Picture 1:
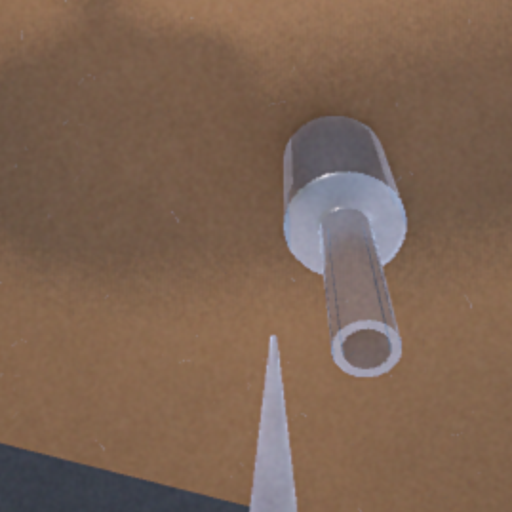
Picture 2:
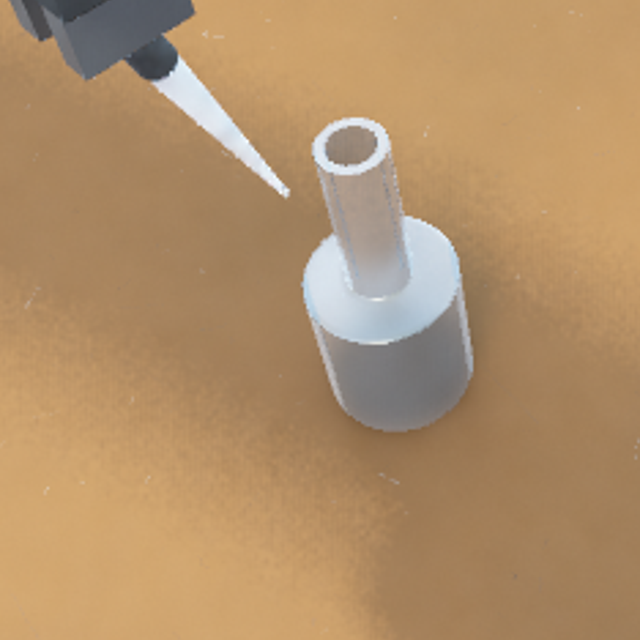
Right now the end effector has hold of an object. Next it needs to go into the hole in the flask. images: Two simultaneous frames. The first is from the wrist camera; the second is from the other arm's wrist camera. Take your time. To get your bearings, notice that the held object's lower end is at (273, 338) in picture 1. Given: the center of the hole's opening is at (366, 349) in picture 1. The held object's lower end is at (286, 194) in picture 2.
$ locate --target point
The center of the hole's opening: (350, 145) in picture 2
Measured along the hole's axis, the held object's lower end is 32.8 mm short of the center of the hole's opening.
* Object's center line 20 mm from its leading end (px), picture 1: (273, 393)
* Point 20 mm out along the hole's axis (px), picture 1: (377, 412)
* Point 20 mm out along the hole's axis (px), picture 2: (338, 93)
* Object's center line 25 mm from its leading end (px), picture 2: (235, 141)
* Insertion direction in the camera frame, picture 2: [0.06, 0.68, 0.73]
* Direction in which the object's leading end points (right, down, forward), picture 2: [0.27, 0.49, 0.83]
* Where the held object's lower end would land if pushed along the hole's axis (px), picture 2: (313, 281)
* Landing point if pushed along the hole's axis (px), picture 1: (275, 243)

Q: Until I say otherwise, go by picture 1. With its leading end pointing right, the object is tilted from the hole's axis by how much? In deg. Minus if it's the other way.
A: -2

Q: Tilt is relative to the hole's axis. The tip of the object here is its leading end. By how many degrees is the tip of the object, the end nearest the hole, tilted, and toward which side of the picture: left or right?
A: 2° to the left

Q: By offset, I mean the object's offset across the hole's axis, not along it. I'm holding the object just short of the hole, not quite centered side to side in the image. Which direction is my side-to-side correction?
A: Rightward.

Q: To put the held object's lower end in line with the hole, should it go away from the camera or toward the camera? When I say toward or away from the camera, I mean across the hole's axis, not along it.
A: Away

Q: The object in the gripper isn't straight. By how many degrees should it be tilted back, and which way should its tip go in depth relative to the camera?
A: 17°, tip toward the camera

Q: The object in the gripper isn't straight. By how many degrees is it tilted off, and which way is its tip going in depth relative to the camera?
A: 17°, tip away from the camera
